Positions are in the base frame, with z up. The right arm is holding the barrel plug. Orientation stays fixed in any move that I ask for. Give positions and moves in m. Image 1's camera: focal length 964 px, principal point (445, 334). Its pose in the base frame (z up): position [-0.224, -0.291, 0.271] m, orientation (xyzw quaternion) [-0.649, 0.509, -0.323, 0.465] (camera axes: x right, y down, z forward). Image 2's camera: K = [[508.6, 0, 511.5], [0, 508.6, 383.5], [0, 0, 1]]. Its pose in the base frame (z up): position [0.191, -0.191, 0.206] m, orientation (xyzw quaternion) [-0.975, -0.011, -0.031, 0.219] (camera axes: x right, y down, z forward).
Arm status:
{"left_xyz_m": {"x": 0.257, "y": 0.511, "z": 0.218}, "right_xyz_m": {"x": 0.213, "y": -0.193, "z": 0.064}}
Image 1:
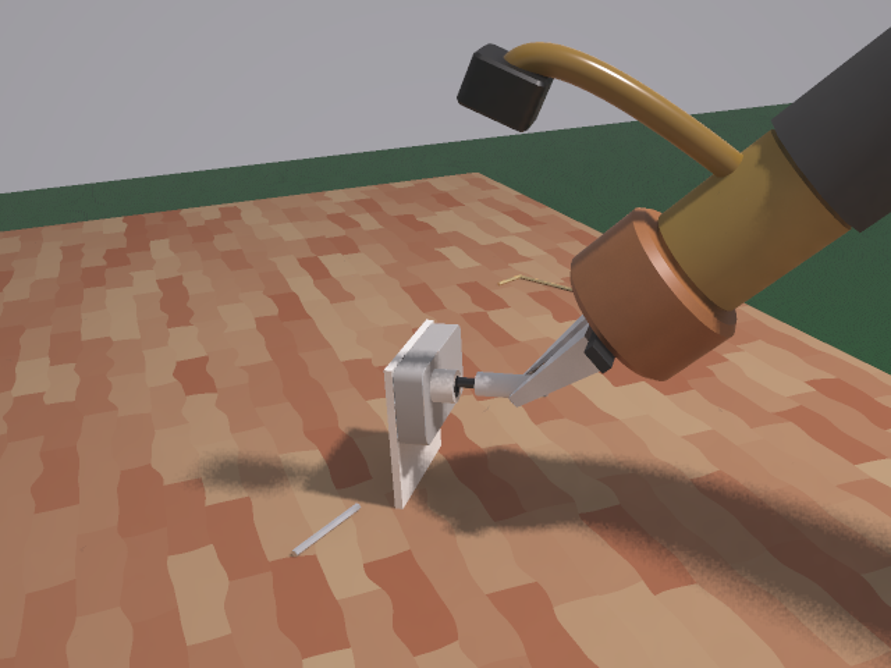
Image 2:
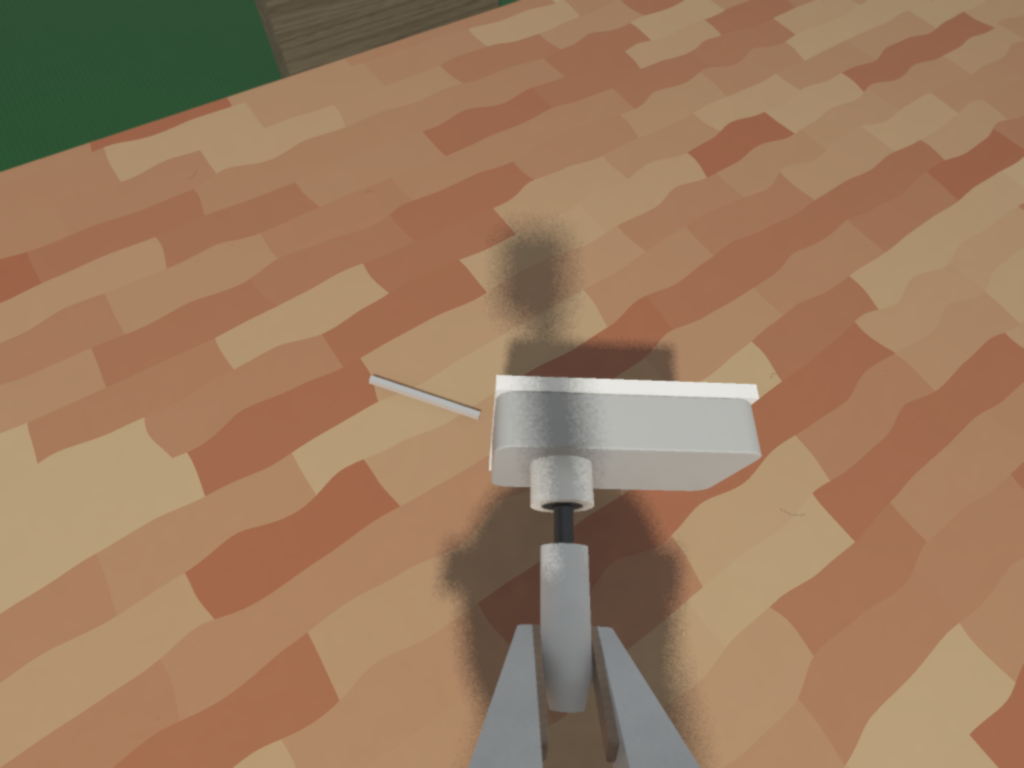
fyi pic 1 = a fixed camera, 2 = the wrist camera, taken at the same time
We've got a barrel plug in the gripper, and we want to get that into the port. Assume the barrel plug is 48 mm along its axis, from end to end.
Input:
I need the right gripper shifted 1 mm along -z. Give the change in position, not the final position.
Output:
{"x": 0.000, "y": 0.000, "z": -0.001}
